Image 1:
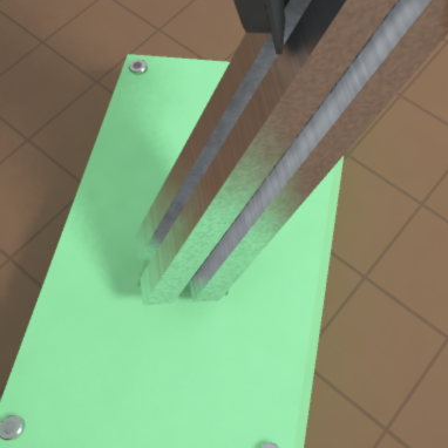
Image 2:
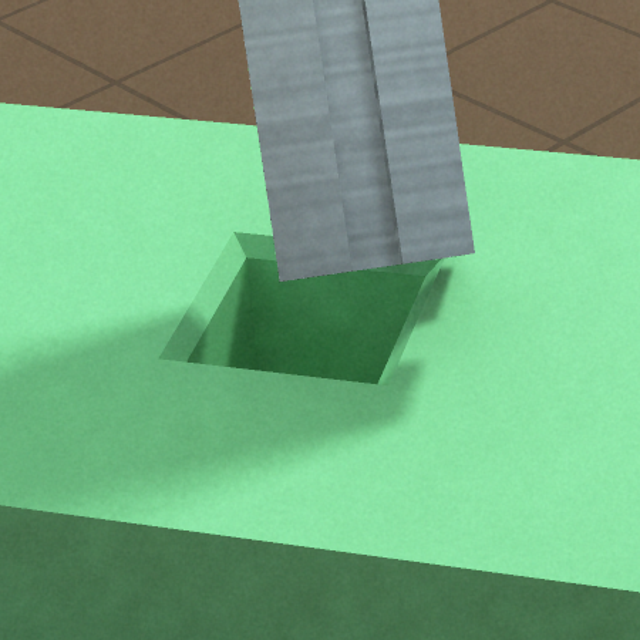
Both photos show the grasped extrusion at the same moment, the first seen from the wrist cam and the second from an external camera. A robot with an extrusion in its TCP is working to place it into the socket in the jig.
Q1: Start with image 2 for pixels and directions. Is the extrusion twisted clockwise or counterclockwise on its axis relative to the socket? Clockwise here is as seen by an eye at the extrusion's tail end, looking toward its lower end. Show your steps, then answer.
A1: Across its lower end, its midline runs from (279, 281) to (466, 254)
Matched to the socket, that would run from (286, 280) to (462, 255)
So it's rolled about 21° counterclockwise
=> Counterclockwise
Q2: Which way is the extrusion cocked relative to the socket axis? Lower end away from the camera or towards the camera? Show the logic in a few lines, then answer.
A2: If it were straight, the extrusion would be seen about 57° from end-on
It's seen about 90° from end-on
Its tail end leans 90 - 57 = 33° away from the camera, so its lower end points towards the camera
=> Towards
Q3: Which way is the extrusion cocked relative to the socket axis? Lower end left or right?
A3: Right
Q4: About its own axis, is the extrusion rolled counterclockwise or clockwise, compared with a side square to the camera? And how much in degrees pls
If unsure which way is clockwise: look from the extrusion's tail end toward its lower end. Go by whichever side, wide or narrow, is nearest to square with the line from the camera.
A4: Counterclockwise, 3°
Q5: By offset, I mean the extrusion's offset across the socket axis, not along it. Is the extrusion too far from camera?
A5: No
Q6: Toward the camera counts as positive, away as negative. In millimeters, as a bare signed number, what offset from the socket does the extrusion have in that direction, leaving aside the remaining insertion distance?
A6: 3.1
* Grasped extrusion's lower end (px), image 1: (177, 267)
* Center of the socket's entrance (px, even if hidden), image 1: (193, 247)
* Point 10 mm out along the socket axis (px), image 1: (182, 234)
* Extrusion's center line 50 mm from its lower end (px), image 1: (250, 162)
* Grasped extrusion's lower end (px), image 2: (373, 268)
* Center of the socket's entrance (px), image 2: (306, 304)
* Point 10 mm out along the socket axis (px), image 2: (299, 226)
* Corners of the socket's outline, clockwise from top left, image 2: (244, 242), (424, 261), (374, 372), (182, 350)
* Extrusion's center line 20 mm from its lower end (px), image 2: (346, 80)
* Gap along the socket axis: 6.1 mm
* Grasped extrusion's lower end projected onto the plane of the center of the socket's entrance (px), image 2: (376, 315)
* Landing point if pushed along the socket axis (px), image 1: (184, 274)
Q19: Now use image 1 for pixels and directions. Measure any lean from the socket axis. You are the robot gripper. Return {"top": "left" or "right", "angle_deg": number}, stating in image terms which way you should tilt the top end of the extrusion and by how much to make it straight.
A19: {"top": "left", "angle_deg": 32}
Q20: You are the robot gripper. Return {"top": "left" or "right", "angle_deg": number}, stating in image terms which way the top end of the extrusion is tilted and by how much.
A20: {"top": "right", "angle_deg": 32}
